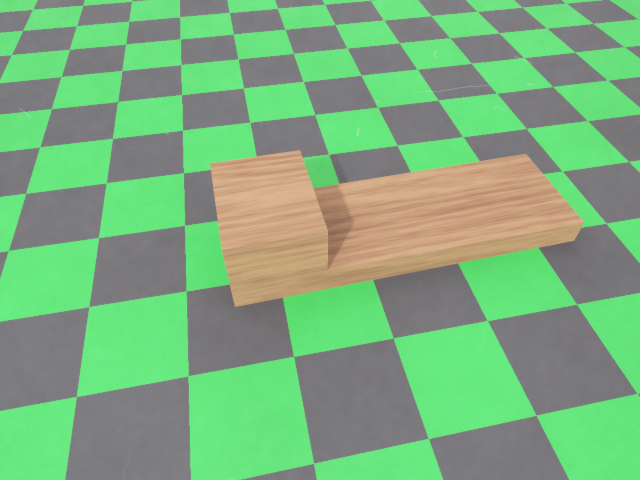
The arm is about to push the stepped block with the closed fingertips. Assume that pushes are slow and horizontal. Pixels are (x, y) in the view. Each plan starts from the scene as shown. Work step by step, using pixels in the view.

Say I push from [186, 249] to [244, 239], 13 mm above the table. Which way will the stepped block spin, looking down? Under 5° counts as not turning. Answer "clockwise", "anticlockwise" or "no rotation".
Center of mass: [357, 220]
The line of the push goes through the center of mass.
That leaves almost no lever to turn it.
Answer: no rotation

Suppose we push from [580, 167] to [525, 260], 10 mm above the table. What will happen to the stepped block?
Center of mass: [357, 220]
Looking along the push, its line passes 73 mm left of the center of mass.
Pushing on the left turns it clockwise.
Answer: It slides, and turns clockwise by about 20° (seen from above).

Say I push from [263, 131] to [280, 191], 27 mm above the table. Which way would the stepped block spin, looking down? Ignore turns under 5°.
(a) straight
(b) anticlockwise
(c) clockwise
Center of mass: [357, 220]
Looking along the push, its line passes 34 mm right of the center of mass.
Pushing on the right turns it counterclockwise.
Answer: b

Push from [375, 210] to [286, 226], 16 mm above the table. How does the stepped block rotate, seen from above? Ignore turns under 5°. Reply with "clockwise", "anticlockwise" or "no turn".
Center of mass: [357, 220]
Looking along the push, its line passes 1 mm right of the center of mass.
That leaves almost no lever to turn it.
Answer: no turn

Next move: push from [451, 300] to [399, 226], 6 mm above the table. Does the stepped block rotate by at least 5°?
Center of mass: [357, 220]
Looking along the push, its line passes 20 mm right of the center of mass.
Pushing on the right turns it counterclockwise.
Answer: Yes.

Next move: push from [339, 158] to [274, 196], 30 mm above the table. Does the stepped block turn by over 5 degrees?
Center of mass: [357, 220]
Looking along the push, its line passes 23 mm right of the center of mass.
Pushing on the right turns it counterclockwise.
Answer: Yes.

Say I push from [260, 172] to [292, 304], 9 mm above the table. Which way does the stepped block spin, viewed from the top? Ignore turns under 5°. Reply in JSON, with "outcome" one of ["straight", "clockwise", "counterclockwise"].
Center of mass: [357, 220]
Looking along the push, its line passes 39 mm right of the center of mass.
Pushing on the right turns it counterclockwise.
Answer: {"outcome": "counterclockwise"}

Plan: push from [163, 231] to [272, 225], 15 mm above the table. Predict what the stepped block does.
Center of mass: [357, 220]
Looking along the push, its line passes 2 mm right of the center of mass.
That leaves almost no lever to turn it.
Answer: It slides along with almost no turn.
